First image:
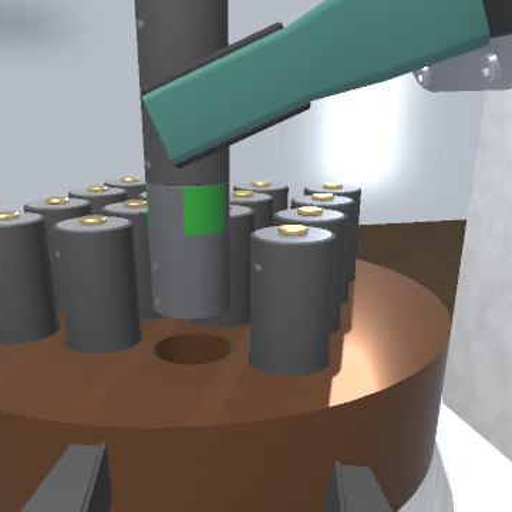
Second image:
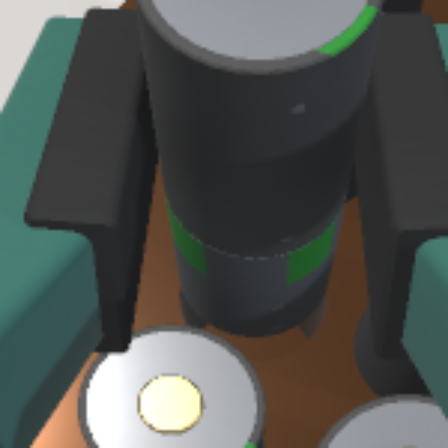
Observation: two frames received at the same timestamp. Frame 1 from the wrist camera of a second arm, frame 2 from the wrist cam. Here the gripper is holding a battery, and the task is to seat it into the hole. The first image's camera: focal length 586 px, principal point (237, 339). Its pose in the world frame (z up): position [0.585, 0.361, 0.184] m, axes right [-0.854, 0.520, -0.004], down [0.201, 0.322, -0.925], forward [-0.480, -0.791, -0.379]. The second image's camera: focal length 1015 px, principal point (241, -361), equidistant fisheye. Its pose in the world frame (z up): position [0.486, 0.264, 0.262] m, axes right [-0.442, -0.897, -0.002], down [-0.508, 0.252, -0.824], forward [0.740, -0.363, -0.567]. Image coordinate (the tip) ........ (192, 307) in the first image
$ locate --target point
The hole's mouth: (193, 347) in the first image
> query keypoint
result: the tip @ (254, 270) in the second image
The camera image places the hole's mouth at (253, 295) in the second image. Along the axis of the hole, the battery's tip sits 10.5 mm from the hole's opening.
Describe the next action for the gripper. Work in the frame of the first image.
It's lined up and straight, so push it straight in.
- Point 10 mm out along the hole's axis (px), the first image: (191, 309)
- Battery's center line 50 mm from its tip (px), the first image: (184, 75)
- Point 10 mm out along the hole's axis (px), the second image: (254, 270)
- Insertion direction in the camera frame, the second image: [0.00, 0.82, 0.57]
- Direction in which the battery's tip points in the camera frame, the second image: [0.00, 0.82, 0.57]
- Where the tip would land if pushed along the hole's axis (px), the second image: (253, 295)
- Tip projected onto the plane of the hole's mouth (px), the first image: (193, 347)
